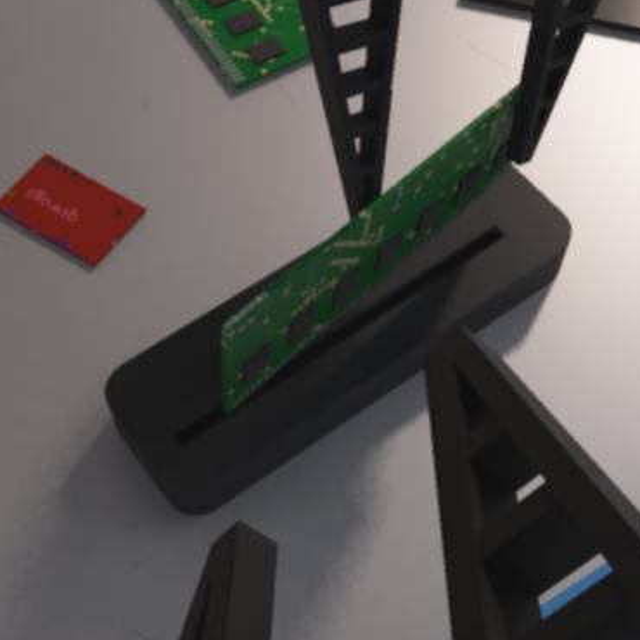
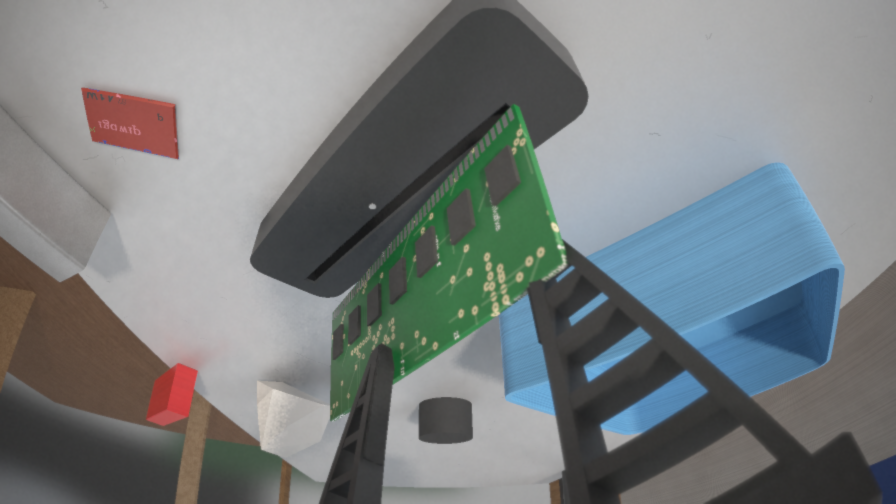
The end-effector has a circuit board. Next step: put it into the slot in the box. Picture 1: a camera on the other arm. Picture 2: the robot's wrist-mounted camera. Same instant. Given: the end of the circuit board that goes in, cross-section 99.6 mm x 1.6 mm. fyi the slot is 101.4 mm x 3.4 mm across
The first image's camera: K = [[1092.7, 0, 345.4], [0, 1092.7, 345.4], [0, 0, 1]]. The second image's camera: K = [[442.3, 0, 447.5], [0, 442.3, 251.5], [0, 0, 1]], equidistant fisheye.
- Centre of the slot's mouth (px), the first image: (348, 328)
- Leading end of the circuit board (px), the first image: (375, 282)
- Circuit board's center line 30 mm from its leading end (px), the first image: (392, 211)
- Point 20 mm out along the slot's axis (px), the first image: (350, 285)
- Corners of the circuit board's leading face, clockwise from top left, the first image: (231, 402), (497, 174), (501, 178), (236, 406)
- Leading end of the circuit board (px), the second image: (400, 235)
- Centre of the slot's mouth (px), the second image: (386, 213)
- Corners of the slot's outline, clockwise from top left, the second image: (307, 278), (502, 107), (512, 115), (315, 281)
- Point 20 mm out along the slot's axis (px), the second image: (381, 267)
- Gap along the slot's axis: 14 mm
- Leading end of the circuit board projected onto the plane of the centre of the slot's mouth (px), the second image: (402, 199)
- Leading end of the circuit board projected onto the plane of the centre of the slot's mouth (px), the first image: (373, 312)

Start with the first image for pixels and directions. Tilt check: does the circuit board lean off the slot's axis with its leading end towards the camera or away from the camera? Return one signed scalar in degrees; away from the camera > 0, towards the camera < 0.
+2.0

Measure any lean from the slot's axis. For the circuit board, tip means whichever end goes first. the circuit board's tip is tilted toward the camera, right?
no

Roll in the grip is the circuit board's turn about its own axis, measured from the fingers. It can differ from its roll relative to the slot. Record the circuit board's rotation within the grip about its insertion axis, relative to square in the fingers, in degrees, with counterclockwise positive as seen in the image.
+11.0°

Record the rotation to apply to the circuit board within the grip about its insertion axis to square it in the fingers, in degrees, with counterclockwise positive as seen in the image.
-11.0°

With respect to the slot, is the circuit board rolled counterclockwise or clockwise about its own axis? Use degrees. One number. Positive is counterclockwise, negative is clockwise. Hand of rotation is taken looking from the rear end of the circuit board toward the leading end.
+8.7

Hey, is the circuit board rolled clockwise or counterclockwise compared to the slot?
Counterclockwise

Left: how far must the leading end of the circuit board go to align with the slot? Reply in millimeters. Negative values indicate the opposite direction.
+6

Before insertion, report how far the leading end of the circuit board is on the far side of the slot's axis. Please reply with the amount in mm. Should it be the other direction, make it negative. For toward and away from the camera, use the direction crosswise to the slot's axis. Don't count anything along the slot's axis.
+5
